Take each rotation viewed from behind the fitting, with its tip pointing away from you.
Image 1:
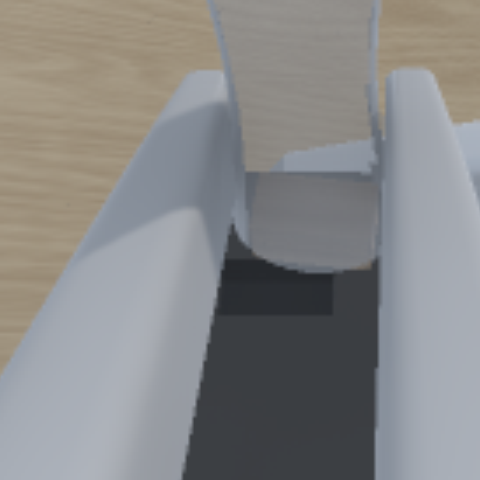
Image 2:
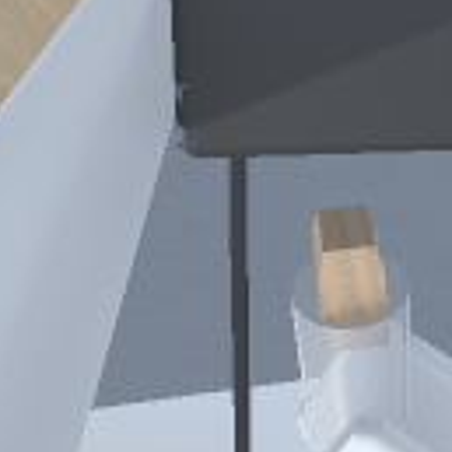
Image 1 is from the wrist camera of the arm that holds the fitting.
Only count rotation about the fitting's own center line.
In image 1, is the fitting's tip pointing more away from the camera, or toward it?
Away

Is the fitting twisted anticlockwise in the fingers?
No

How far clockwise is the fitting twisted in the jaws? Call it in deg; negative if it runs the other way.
7

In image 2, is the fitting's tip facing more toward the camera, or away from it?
Toward
